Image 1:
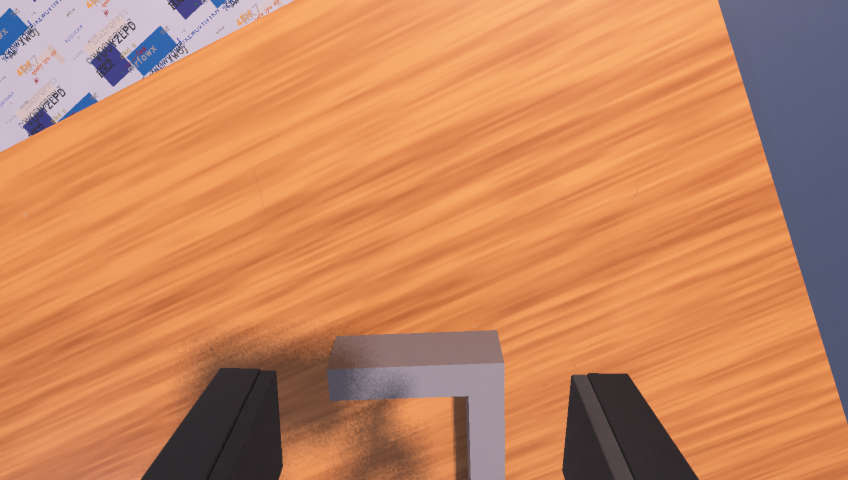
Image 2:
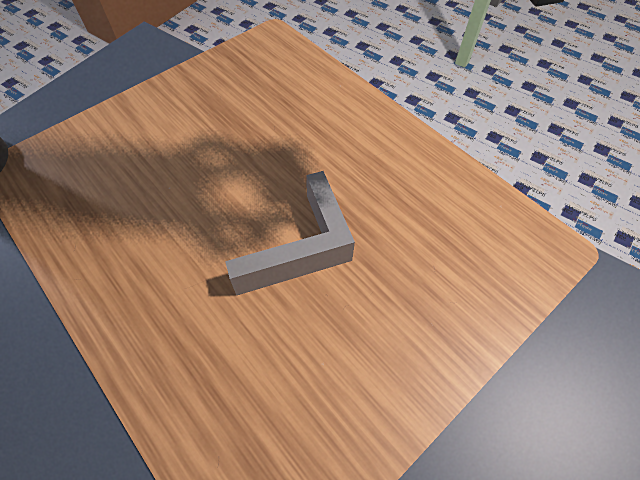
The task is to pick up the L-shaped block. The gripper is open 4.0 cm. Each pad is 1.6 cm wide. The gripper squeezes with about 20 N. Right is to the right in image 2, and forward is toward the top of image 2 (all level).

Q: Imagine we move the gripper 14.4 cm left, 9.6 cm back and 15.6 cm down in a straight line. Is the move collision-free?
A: Yes
